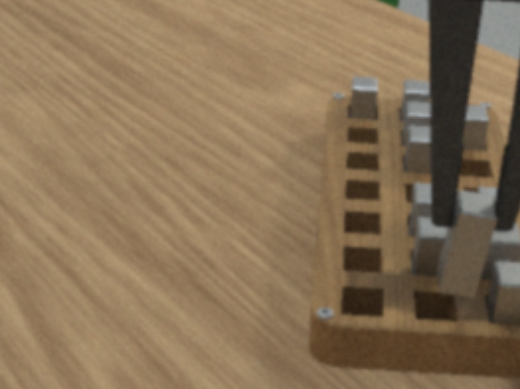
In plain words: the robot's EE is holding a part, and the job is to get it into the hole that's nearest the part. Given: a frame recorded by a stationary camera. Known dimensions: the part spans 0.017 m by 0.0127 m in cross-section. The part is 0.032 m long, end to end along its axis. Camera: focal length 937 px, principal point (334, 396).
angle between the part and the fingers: 6°
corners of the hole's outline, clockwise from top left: (413, 290), (453, 292), (458, 321), (415, 319)
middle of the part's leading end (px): (454, 284)
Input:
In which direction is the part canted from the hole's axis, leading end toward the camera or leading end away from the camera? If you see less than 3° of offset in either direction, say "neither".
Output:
neither
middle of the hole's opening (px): (435, 305)
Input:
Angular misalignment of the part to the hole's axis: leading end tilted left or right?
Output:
left
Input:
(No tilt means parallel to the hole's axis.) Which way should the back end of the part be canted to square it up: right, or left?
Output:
It should be canted left.
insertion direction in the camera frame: [-0.06, 0.79, 0.61]
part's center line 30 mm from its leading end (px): (475, 209)
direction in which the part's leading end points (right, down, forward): [-0.16, 0.78, 0.60]
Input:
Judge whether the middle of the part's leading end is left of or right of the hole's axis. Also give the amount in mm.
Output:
right, 5.9 mm
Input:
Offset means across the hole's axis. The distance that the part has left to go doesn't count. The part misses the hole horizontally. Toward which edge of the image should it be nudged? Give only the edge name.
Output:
left
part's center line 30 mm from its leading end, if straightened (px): (466, 208)
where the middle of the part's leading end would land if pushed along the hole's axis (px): (451, 307)
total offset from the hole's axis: 5.9 mm
